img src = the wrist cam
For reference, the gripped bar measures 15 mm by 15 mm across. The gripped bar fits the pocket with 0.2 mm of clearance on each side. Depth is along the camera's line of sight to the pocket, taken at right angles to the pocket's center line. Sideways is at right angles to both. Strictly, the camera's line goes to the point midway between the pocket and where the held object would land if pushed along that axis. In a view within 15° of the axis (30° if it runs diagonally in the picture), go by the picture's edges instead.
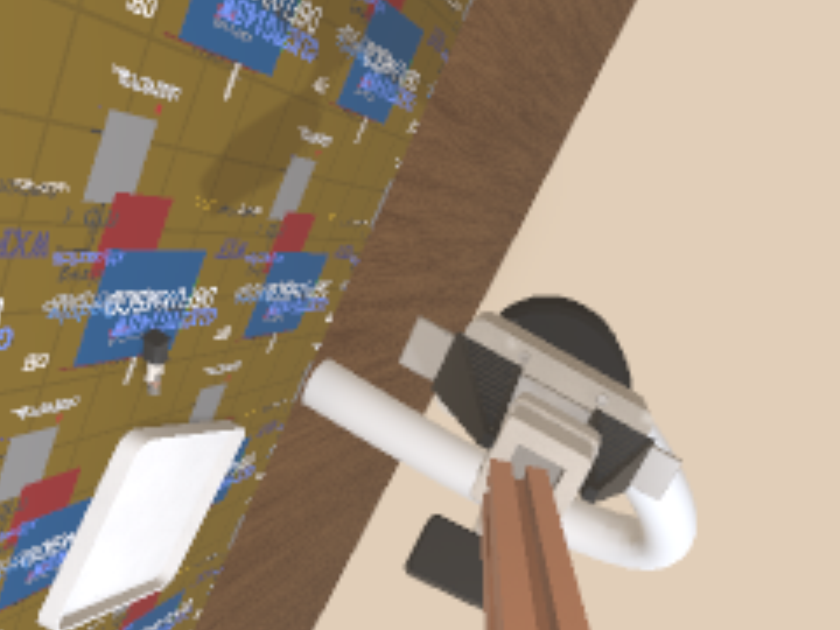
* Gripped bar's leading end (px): (513, 490)
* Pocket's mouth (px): (530, 479)
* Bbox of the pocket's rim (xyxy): [495, 443, 566, 513]

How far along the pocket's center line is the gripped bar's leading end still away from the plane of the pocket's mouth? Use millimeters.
Unclear at this size: roughly 8 to 33 mm. A closer look would help.
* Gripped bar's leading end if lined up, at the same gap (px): (522, 498)
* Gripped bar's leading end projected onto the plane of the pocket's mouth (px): (521, 472)

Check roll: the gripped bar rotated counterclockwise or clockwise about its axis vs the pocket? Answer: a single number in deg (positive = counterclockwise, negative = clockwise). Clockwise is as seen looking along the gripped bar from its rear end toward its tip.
+15

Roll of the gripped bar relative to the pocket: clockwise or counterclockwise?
Counterclockwise

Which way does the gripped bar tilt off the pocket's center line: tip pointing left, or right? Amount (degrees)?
Left, 10 degrees

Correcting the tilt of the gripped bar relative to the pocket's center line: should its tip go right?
Yes
